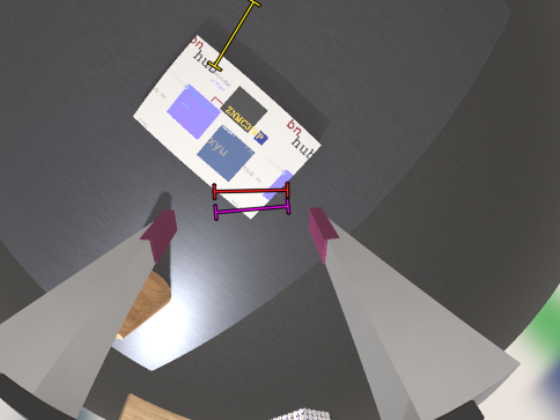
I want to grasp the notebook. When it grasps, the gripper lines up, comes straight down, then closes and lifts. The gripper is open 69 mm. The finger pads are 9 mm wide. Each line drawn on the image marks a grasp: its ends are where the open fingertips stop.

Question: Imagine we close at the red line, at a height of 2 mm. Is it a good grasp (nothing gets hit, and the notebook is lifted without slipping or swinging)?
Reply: No.
